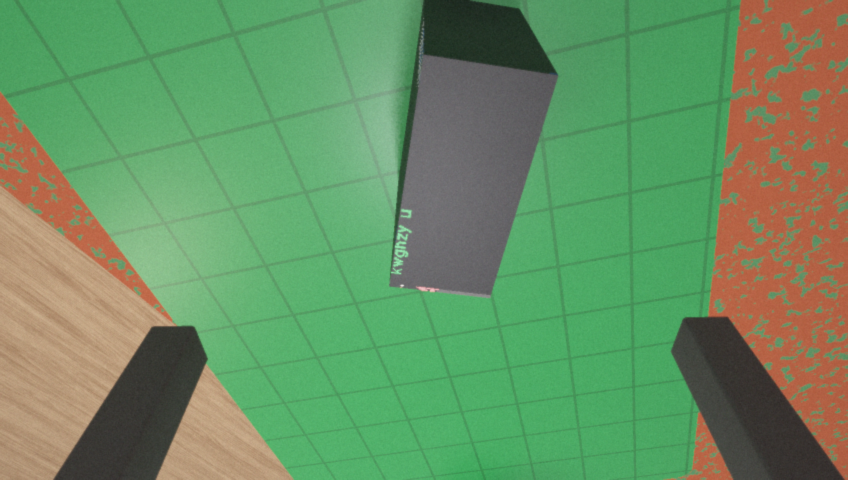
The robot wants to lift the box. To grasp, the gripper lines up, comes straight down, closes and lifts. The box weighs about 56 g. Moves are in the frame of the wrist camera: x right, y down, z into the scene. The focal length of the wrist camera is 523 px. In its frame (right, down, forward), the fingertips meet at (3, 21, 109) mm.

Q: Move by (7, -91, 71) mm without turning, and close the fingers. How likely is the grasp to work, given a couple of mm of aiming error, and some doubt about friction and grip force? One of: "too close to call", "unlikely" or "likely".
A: likely

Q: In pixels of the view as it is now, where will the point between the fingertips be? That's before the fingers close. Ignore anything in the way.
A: (453, 36)
